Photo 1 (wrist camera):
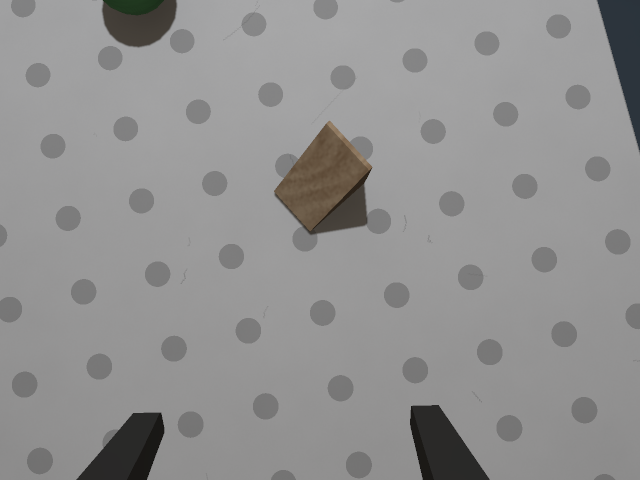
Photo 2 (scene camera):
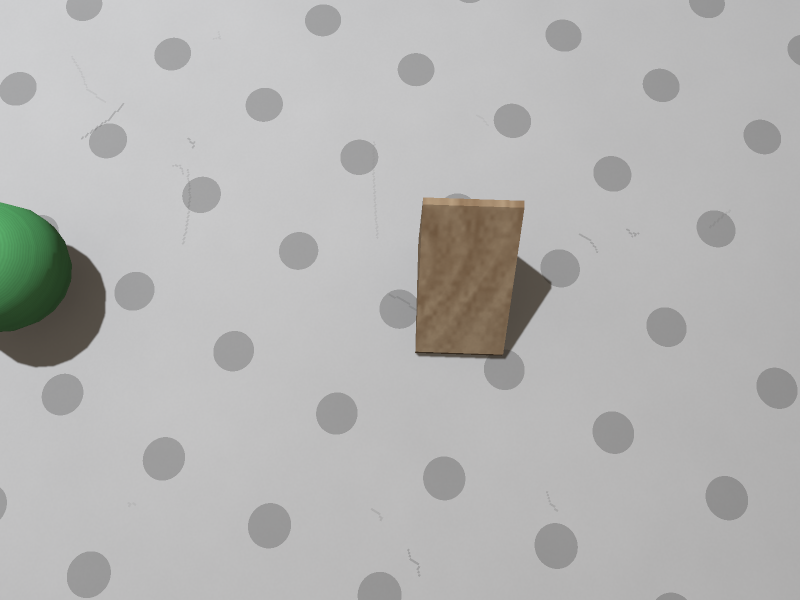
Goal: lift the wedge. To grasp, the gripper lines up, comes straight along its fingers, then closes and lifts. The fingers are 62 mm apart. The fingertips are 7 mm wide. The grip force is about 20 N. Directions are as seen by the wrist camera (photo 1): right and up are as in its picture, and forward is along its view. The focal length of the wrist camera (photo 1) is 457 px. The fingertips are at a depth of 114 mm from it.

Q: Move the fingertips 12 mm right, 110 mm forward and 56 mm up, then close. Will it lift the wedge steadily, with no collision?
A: No.

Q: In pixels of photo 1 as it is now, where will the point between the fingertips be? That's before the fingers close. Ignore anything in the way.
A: [326, 216]

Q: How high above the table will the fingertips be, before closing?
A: 7 mm

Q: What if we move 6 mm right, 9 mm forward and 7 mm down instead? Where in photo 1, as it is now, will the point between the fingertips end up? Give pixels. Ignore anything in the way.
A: [311, 428]

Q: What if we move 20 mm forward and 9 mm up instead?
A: [293, 360]

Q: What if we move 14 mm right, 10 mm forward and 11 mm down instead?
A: [341, 444]

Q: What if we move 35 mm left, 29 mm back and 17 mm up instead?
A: [89, 385]

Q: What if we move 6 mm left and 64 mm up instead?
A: [261, 162]

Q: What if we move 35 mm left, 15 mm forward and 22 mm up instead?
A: [166, 318]

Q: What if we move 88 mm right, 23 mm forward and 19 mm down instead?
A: [586, 449]
